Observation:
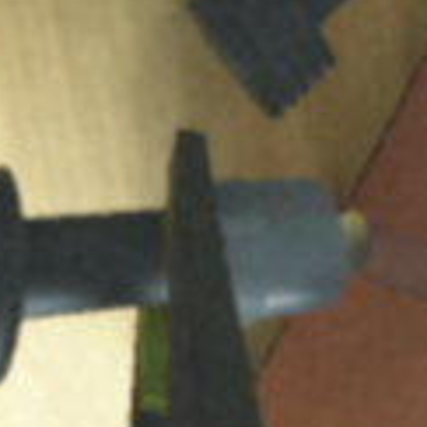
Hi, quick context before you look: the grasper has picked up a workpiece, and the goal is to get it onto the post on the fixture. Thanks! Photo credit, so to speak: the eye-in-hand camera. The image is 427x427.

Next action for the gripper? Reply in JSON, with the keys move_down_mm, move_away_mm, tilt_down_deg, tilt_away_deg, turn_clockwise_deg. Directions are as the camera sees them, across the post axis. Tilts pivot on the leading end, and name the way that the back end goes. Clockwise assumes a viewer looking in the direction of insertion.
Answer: {"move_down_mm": -1.5, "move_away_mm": 0.9, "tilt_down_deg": -18, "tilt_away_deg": -11, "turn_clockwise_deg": 0}
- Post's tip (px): x=350, y=242
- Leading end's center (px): x=314, y=241
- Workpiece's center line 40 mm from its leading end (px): x=51, y=265
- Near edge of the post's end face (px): x=370, y=249
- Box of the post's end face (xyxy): [330, 211, 371, 273]
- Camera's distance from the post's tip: 16.4 cm
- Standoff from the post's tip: 9 mm
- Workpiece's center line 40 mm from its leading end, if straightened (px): x=100, y=160
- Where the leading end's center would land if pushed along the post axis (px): x=352, y=255
